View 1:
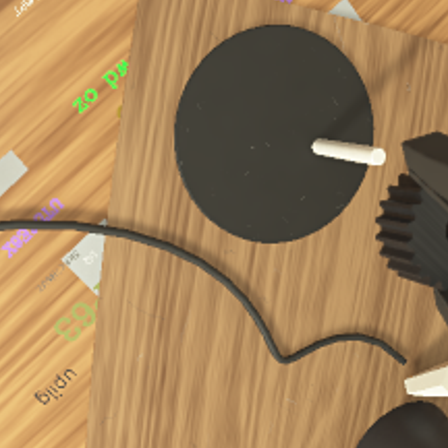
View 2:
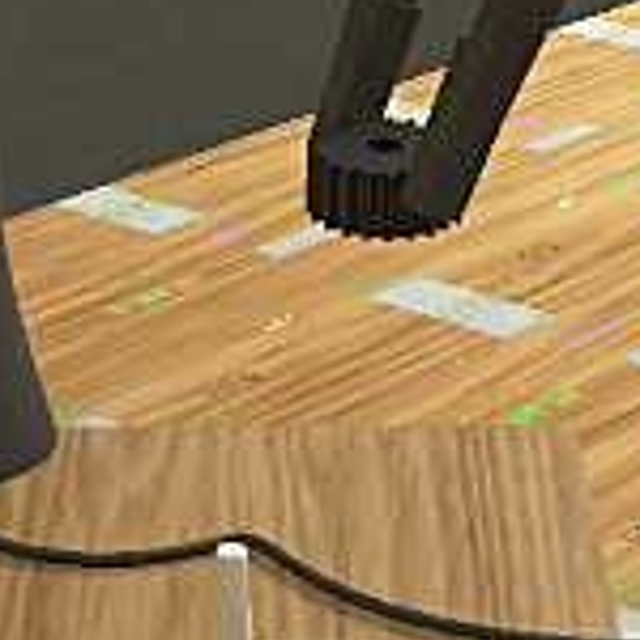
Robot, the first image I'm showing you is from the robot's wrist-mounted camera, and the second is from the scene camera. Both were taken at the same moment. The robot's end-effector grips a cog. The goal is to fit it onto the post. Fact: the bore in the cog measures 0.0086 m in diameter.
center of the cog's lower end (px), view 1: (423, 223)
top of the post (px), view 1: (379, 156)
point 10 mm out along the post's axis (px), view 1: (392, 158)
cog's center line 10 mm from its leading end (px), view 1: (443, 227)
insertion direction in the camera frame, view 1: [-0.37, -0.09, 0.93]
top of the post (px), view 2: (231, 549)
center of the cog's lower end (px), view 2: (381, 210)
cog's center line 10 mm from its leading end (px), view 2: (383, 170)
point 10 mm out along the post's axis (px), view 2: (230, 513)
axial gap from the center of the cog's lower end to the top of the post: 81 mm
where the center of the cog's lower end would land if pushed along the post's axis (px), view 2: (377, 519)
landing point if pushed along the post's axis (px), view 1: (303, 187)
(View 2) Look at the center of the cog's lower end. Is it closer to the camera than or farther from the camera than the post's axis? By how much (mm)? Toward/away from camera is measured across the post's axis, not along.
17 mm farther
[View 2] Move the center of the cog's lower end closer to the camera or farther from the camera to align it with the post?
closer
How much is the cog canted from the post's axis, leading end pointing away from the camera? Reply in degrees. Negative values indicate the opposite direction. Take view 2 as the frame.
4.2
